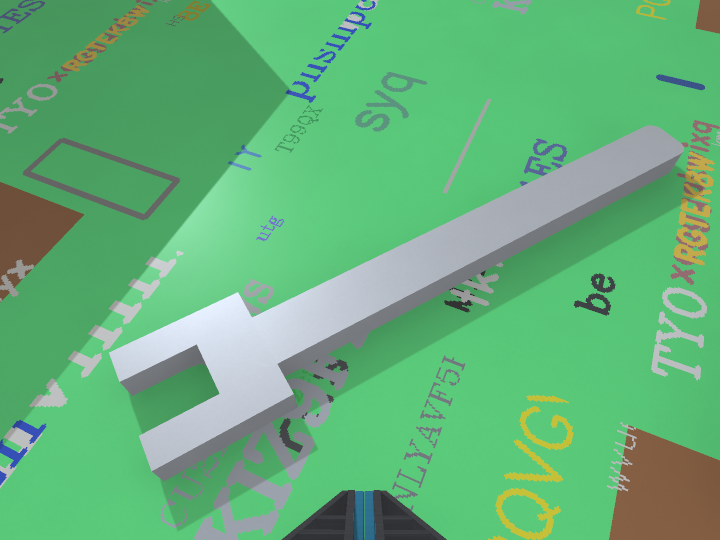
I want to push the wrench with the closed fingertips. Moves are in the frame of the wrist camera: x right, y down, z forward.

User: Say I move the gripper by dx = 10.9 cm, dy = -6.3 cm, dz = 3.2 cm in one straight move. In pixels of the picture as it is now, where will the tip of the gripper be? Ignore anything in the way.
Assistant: (708, 261)

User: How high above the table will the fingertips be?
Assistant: 1.5 cm

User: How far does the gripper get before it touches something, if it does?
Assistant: All the way
